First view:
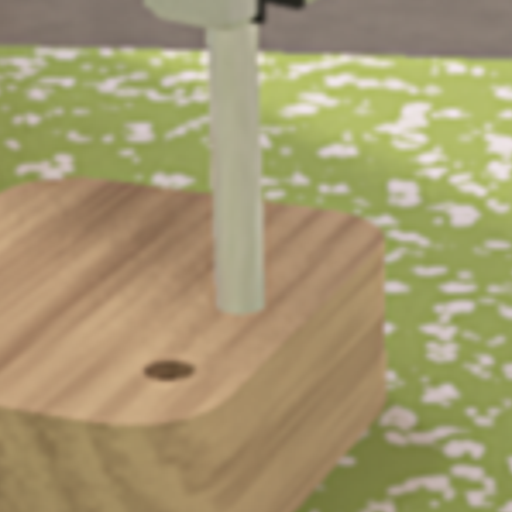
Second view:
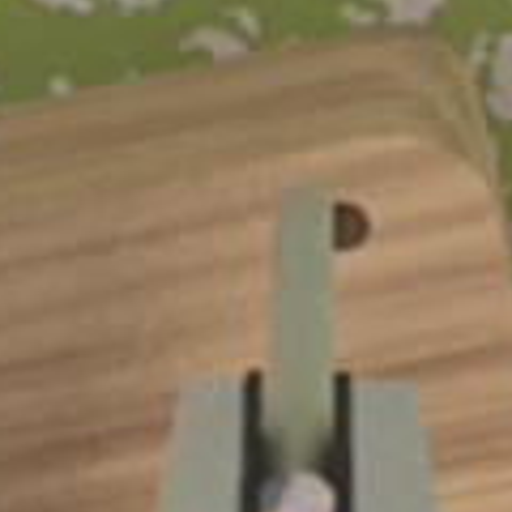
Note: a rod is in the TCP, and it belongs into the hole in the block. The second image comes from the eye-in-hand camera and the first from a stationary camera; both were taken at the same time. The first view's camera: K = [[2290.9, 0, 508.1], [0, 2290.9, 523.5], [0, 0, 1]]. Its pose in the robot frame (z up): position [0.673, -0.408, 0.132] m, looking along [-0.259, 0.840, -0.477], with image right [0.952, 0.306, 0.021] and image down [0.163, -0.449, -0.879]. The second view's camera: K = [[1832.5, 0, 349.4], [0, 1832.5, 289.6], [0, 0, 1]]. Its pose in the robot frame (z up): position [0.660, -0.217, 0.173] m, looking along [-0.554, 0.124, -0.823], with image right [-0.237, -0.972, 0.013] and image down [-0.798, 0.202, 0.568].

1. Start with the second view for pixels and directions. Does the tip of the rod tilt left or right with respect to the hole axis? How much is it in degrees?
0°
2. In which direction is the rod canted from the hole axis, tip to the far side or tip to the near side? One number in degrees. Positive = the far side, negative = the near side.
0
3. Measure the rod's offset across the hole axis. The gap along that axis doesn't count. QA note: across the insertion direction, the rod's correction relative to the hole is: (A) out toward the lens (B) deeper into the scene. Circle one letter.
B
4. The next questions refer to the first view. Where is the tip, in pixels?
(240, 304)
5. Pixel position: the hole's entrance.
(169, 369)
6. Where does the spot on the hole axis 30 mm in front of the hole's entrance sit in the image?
(155, 113)
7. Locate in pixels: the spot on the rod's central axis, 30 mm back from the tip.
(232, 38)
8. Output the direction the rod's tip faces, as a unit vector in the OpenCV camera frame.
[-0.03, 0.88, 0.47]
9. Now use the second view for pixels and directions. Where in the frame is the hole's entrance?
(342, 226)
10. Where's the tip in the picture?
(304, 206)
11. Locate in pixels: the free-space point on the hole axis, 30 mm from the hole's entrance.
(345, 420)
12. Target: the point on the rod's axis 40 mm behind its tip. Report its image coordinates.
(296, 495)
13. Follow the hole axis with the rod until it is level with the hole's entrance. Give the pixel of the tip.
(304, 158)
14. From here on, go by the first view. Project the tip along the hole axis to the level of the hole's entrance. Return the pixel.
(243, 375)
